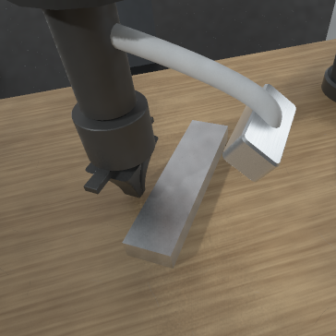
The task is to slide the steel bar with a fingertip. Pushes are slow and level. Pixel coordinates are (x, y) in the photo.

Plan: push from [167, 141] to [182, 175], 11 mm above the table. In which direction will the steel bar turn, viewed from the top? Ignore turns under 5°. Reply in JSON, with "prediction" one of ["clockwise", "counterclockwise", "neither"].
{"prediction": "clockwise"}
